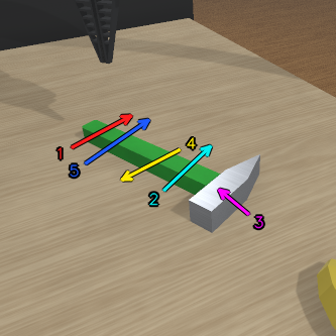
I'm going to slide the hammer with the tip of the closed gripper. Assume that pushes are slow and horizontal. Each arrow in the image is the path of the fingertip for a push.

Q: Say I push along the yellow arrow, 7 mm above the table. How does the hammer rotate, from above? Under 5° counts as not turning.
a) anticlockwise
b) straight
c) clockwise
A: a
